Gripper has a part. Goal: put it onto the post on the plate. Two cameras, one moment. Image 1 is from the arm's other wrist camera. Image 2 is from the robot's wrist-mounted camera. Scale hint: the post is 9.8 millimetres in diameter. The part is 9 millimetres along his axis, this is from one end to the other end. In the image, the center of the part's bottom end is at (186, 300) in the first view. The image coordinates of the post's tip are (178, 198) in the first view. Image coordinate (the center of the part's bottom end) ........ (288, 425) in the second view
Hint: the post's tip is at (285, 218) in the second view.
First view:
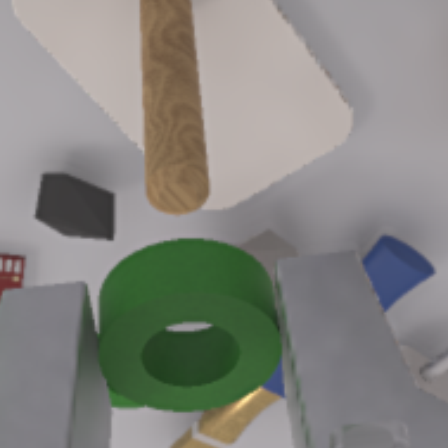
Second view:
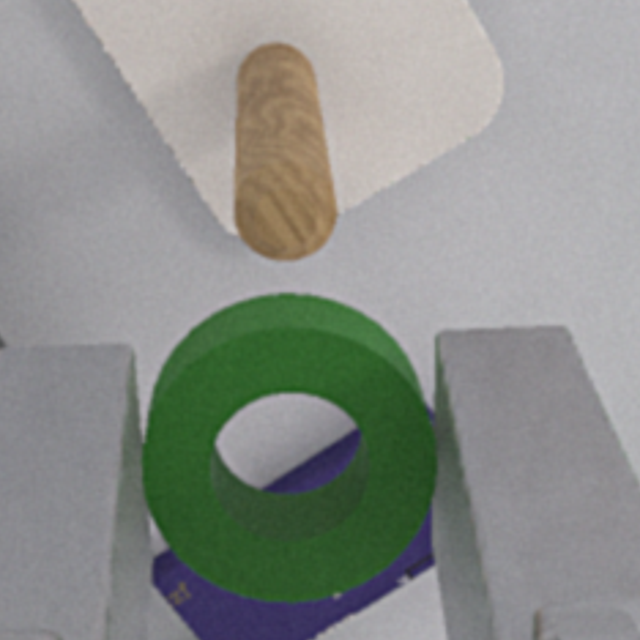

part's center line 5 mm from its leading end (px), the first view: (189, 330)
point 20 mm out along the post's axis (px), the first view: (184, 291)
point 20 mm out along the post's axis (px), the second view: (290, 289)
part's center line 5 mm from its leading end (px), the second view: (289, 448)
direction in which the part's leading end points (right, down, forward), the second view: [-0.08, -0.30, 0.95]
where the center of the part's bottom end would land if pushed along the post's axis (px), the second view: (281, 298)
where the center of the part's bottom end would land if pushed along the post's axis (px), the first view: (177, 155)
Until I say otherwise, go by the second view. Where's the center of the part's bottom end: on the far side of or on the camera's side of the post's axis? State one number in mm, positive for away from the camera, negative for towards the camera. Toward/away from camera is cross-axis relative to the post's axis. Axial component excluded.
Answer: 7.9
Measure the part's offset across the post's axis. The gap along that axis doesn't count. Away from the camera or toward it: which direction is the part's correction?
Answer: Toward the camera.
